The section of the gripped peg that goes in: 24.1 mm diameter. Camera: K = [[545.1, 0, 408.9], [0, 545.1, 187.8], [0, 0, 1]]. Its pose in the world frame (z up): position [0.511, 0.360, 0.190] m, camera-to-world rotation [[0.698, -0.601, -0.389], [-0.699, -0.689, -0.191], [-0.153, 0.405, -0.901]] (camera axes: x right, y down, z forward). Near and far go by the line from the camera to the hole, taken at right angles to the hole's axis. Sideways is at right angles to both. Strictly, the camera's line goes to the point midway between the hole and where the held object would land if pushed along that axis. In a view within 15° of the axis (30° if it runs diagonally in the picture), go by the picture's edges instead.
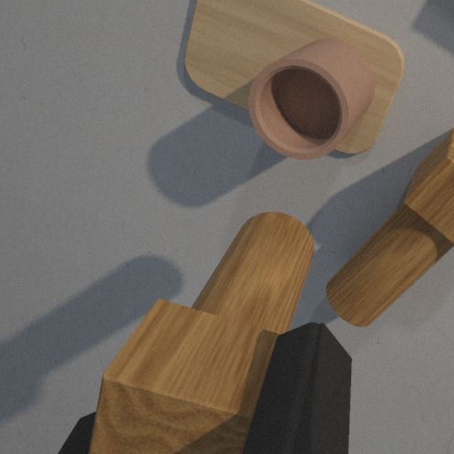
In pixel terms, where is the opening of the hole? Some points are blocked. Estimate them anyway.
(298, 111)
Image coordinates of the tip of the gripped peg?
(275, 246)
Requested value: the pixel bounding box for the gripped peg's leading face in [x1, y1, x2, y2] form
[237, 211, 314, 279]
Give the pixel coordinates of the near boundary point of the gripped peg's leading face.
(299, 221)
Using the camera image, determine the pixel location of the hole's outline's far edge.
(274, 138)
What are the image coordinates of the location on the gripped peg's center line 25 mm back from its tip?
(254, 292)
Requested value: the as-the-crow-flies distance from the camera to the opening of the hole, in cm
16.7 cm
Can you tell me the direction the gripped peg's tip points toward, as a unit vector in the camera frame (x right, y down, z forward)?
[0.01, -0.40, 0.92]
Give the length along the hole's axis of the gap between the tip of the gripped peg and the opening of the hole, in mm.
10.3
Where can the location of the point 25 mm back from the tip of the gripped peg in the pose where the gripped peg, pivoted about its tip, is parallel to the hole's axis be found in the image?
(241, 292)
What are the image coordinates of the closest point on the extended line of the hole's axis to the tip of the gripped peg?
(285, 121)
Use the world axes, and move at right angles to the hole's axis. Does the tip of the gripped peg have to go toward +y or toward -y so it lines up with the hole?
+y
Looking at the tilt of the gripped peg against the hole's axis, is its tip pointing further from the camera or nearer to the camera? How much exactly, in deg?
6° further
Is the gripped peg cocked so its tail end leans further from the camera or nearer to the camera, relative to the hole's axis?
Nearer
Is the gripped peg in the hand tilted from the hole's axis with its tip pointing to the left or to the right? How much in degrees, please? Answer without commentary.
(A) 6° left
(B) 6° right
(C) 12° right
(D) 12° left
A
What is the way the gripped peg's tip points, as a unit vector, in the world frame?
[-0.12, 0.09, -0.99]
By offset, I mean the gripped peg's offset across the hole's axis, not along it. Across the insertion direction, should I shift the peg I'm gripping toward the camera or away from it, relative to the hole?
I should shift it toward the camera.
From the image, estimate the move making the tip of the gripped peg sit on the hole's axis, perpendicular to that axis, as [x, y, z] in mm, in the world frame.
[34.1, 23.8, 0.0]
